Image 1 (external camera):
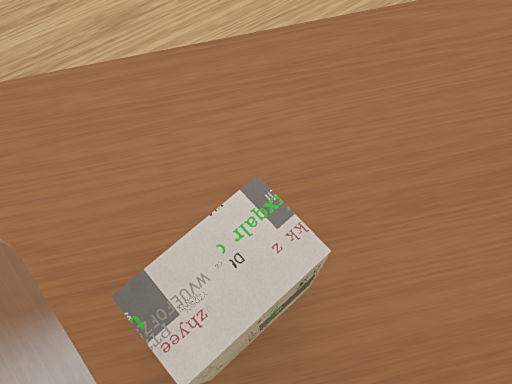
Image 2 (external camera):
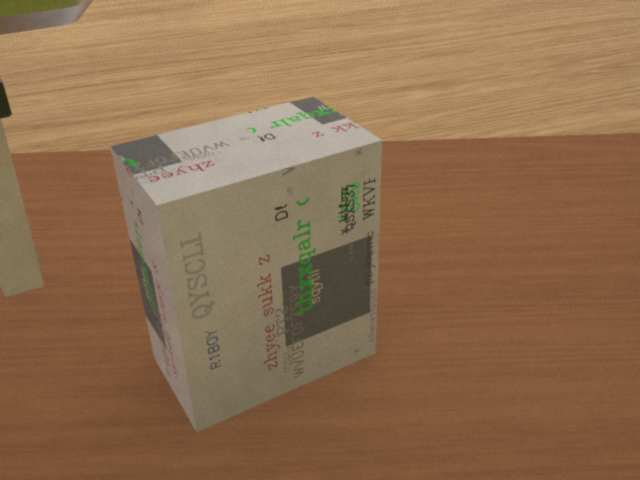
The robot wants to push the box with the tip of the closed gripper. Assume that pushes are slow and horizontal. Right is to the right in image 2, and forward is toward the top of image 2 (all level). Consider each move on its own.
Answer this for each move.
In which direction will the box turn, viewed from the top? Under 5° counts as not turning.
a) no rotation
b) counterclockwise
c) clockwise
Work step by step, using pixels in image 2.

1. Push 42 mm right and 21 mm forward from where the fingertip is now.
Center of mass: (256, 260)
Path: (22, 281) to (201, 232)
The line of the push goes through the center of mass.
That leaves almost no lever to turn it.
Answer: a

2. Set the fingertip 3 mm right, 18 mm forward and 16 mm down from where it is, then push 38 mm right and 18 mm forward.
Center of mass: (256, 260)
Path: (71, 288) to (213, 249)
Looking along the push, its line passes 14 mm left of the center of mass.
Pushing on the left turns it clockwise.
Answer: c
